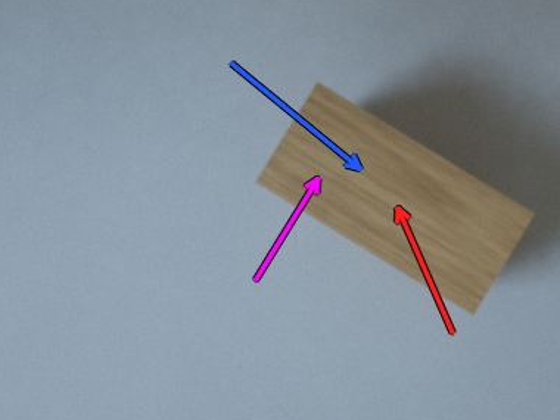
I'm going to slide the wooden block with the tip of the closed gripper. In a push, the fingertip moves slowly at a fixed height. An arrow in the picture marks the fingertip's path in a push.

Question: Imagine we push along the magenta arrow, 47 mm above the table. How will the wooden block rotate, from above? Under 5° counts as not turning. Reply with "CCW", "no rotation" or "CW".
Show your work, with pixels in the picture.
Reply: The push goes from [256, 279] to [317, 179].
In the picture, it goes mostly up.
The center of mass is at [394, 200].
The push's line passes left of the center of mass.
Pushing up, left of the center of mass, turns it clockwise.
Answer: CW
